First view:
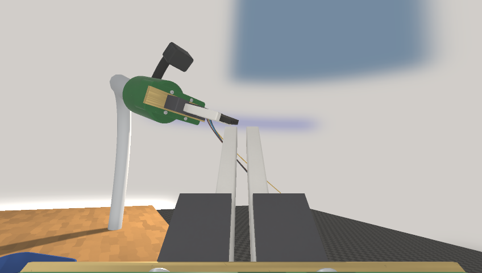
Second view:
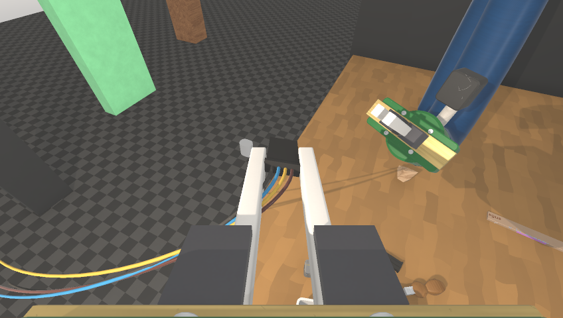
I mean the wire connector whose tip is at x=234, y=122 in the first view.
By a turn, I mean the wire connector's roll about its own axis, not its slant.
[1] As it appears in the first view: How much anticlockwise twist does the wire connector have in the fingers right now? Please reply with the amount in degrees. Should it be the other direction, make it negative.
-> 10
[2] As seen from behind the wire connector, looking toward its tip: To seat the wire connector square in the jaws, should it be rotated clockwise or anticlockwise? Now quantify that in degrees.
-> 10° anticlockwise
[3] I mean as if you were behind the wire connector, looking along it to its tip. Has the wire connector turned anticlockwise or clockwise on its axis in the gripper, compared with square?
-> clockwise
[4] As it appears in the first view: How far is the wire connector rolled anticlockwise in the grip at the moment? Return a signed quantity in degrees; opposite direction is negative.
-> 10
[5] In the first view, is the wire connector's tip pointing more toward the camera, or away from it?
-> toward
